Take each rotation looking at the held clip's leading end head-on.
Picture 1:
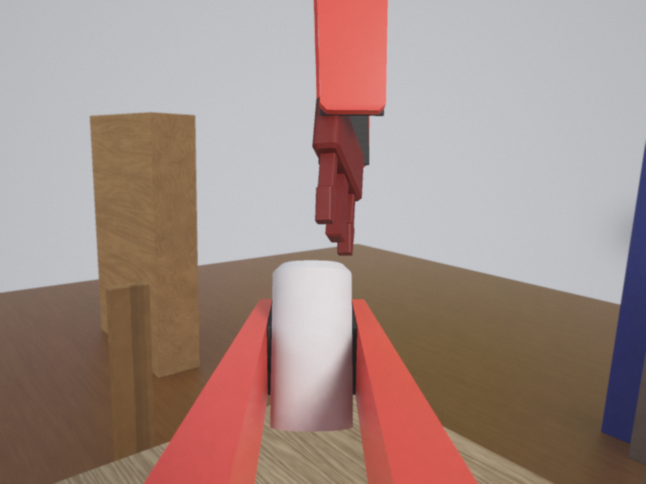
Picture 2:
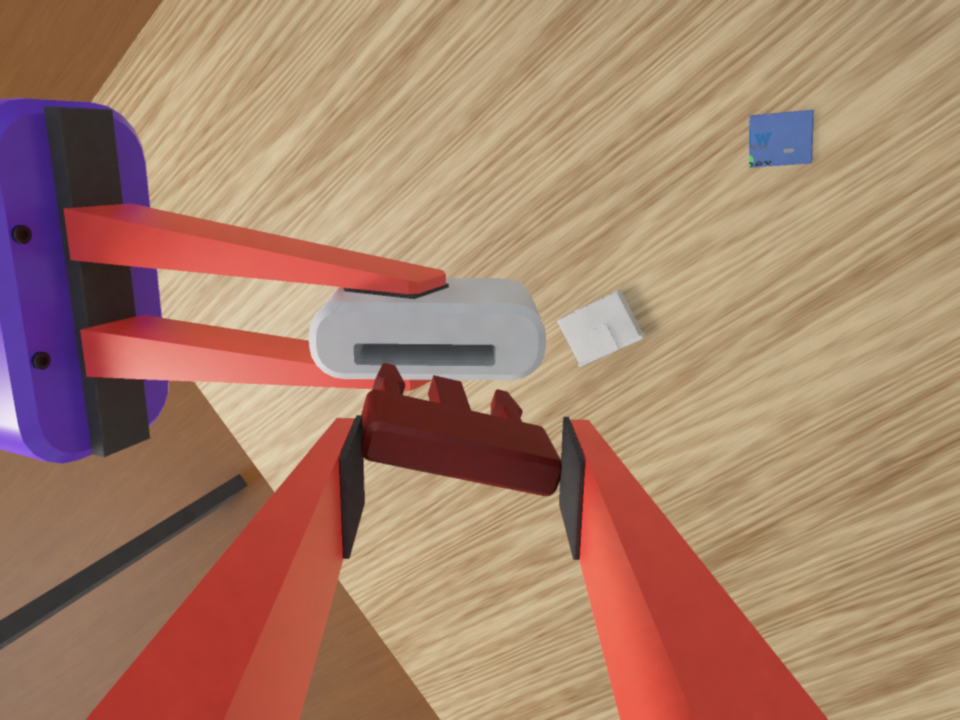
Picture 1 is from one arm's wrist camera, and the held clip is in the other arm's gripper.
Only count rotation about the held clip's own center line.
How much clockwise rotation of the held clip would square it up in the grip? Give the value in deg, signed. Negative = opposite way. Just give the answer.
16
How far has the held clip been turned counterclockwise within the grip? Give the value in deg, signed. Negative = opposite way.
16
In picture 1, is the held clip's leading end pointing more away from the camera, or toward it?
toward
